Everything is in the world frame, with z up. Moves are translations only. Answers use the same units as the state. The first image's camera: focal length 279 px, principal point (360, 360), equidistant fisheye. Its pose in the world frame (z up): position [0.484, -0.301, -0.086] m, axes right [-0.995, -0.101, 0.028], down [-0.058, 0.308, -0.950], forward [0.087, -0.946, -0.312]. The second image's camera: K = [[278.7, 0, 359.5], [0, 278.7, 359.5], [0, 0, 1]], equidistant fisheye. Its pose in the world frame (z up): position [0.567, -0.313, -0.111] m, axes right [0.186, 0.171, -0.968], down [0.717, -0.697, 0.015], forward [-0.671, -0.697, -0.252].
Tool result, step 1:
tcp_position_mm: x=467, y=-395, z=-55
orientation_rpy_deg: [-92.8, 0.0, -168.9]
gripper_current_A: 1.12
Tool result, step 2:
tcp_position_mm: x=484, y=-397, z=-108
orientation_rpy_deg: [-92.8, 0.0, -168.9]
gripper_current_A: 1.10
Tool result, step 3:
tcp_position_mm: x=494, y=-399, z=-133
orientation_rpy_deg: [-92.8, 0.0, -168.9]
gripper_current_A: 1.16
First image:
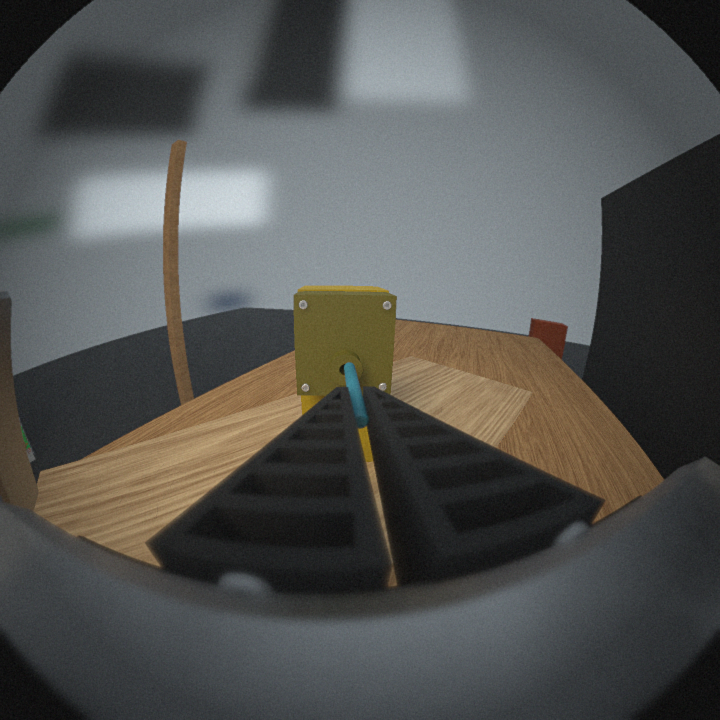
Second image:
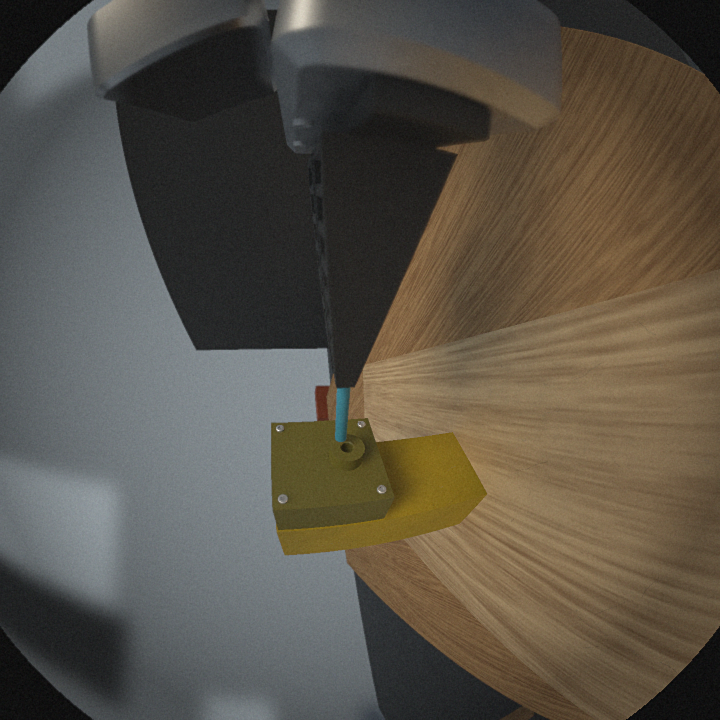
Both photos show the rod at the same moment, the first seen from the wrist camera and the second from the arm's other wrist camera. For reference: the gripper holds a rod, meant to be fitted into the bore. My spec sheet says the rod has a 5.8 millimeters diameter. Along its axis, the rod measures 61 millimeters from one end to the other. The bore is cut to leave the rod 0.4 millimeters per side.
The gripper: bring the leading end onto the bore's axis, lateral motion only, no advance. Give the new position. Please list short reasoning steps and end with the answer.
Now at x=494, y=-399, z=-133
Move by x=2, y=0, z=-4
x: 494 + 2 = 496
y: -399 + 0 = -399
z: -133 - 4 = -137
Answer: x=496, y=-399, z=-137

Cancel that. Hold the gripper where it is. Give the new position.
x=494, y=-399, z=-133

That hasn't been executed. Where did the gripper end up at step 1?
x=467, y=-395, z=-55
